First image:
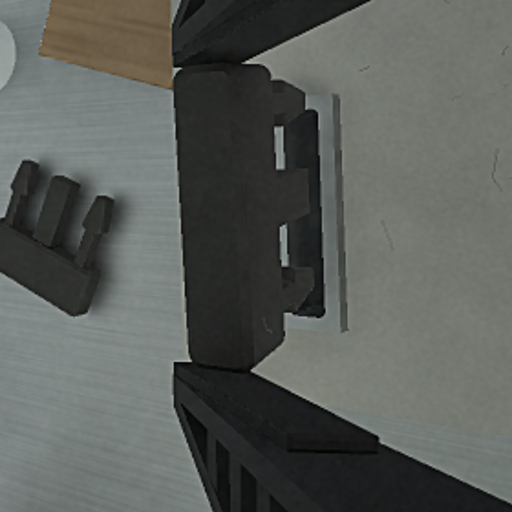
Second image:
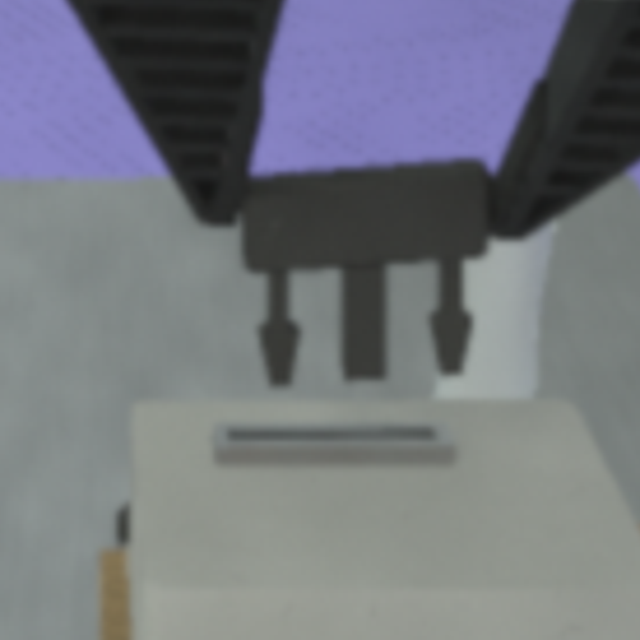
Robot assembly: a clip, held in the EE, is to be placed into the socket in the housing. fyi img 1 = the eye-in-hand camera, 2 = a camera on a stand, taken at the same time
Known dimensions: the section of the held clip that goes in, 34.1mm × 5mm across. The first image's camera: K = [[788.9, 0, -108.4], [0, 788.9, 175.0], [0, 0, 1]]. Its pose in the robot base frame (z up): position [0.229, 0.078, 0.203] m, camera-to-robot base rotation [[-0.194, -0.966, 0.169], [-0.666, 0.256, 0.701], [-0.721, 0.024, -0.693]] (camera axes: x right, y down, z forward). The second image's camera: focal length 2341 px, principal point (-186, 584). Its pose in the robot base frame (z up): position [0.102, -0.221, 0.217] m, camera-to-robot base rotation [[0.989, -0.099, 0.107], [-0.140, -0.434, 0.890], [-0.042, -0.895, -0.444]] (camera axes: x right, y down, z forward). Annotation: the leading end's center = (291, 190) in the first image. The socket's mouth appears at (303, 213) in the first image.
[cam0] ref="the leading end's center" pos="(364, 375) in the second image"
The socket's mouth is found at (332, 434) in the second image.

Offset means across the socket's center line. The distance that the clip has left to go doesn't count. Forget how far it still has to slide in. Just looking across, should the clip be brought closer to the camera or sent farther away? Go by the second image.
farther away
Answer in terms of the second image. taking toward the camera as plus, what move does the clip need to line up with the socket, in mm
-1.7 mm
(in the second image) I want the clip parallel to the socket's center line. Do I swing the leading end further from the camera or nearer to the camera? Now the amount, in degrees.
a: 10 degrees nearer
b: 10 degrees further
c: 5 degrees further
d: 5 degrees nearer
d
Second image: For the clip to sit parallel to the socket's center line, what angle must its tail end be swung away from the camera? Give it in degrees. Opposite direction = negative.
+5
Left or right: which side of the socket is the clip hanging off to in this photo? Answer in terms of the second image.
right
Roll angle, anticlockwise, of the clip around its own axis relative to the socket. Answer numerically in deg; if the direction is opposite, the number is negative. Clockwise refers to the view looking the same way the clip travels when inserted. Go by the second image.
0
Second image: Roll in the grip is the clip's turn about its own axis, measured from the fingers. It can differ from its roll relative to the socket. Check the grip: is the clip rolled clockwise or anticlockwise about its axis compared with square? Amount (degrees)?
0 degrees
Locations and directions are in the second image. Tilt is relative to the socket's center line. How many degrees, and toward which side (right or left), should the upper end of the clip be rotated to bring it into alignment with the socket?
3° to the right
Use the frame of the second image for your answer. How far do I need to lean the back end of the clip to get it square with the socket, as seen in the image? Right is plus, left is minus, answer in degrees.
3°
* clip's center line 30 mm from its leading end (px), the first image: (224, 215)
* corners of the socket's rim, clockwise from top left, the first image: (282, 111), (317, 108), (325, 318), (289, 315)
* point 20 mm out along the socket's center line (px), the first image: (255, 220)
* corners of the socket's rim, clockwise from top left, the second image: (226, 428), (436, 427), (441, 440), (228, 441)
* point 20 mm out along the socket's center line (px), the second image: (339, 321)
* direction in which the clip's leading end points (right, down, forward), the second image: [0.12, 0.86, 0.50]
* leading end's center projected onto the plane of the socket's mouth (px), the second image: (360, 439)
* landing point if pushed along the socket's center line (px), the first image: (317, 187)
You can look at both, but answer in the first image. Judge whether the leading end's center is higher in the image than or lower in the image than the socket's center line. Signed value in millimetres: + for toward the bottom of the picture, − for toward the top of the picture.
-3.9
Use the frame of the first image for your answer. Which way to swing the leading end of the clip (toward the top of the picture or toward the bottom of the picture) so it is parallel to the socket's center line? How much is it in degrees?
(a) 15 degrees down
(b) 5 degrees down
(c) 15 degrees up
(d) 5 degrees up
b
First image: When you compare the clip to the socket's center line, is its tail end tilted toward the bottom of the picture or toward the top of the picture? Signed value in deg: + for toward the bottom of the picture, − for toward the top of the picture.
+5
